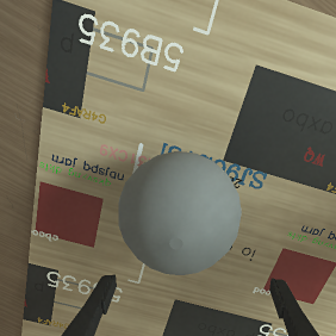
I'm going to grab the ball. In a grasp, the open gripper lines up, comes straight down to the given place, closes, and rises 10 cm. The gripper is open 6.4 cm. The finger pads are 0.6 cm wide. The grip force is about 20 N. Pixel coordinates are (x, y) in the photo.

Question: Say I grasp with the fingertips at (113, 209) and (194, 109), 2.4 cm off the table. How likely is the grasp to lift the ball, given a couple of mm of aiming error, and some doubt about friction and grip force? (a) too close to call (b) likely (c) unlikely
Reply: c
